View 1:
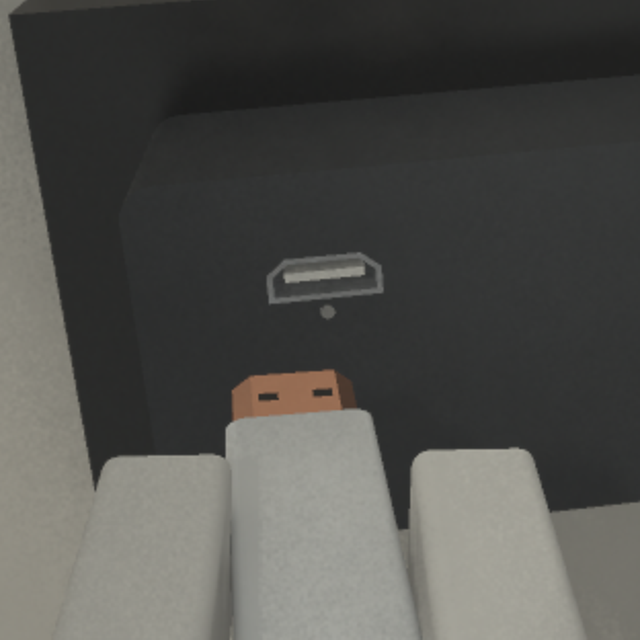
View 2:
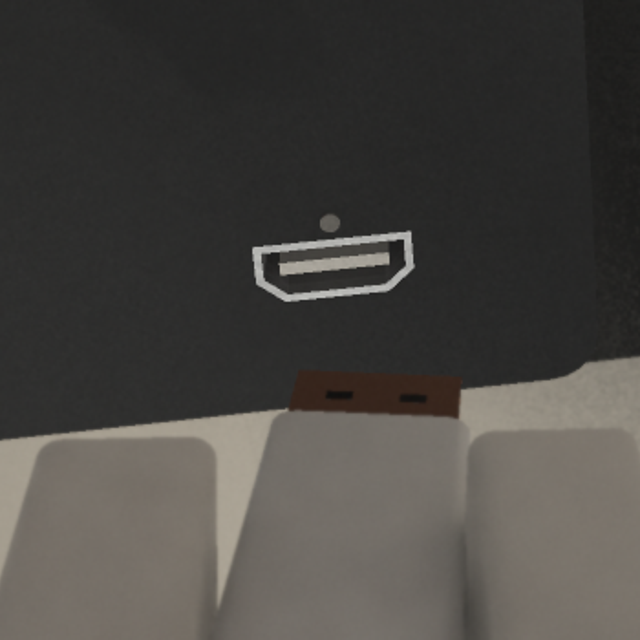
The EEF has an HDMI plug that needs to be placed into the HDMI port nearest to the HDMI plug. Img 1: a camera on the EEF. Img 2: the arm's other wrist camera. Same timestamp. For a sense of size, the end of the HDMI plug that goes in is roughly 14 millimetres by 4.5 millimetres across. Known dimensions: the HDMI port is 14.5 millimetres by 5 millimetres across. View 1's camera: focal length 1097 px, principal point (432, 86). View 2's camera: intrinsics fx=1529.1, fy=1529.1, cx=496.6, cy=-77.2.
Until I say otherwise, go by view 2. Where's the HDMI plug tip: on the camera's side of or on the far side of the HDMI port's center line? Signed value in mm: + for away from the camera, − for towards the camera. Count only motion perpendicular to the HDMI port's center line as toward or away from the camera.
-1.6

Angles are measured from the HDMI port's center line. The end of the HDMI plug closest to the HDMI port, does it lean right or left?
It leans right.

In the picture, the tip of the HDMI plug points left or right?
right

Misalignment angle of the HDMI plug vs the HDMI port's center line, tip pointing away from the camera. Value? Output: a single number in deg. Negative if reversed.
5.4

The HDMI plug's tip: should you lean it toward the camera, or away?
toward

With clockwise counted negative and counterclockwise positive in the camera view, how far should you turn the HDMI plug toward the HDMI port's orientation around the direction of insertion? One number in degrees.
+6.2°

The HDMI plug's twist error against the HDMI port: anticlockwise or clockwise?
The twist error is clockwise.
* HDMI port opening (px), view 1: (324, 277)
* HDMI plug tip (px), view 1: (292, 387)
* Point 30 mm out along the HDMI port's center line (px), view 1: (325, 398)
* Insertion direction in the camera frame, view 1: [-0.10, -0.29, 0.95]
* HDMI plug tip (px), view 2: (379, 395)
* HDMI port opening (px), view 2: (334, 267)
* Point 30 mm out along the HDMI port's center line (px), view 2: (333, 451)
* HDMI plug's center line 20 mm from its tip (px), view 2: (357, 533)
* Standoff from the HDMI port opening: 24.9 mm
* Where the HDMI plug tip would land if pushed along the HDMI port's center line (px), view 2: (373, 252)
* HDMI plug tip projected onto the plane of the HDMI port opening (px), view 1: (296, 288)

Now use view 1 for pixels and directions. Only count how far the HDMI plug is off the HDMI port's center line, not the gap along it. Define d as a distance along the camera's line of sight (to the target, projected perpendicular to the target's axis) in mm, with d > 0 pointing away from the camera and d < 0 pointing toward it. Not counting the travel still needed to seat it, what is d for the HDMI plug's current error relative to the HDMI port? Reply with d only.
1.8

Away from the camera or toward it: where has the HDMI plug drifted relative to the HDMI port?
Away from it

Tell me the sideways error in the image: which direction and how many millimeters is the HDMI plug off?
Left, 3.9 mm

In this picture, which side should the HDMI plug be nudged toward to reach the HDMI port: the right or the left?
It should be nudged toward the right.
